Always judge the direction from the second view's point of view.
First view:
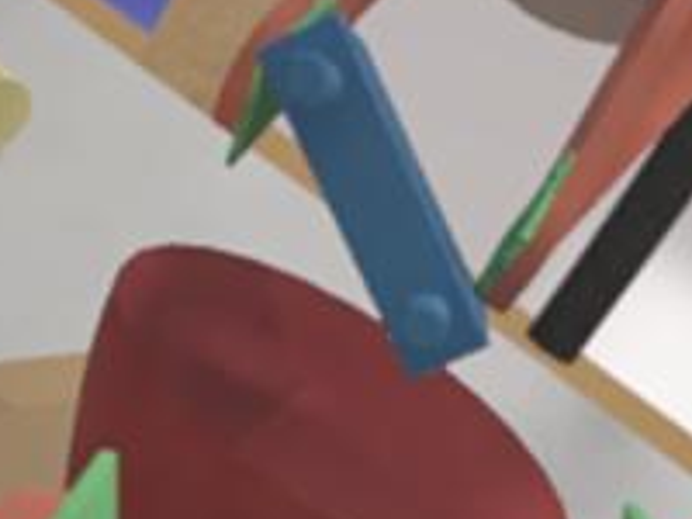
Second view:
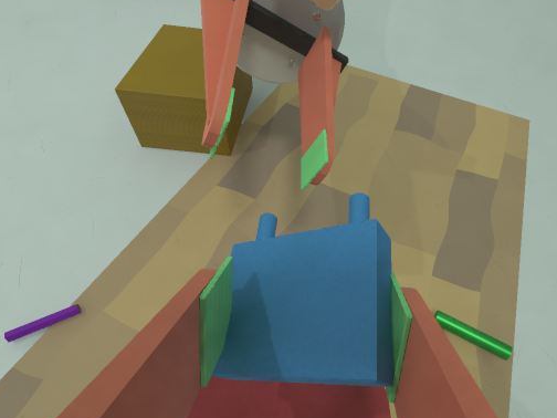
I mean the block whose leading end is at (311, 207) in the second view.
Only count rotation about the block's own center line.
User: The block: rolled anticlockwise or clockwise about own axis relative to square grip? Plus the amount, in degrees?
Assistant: 32° anticlockwise
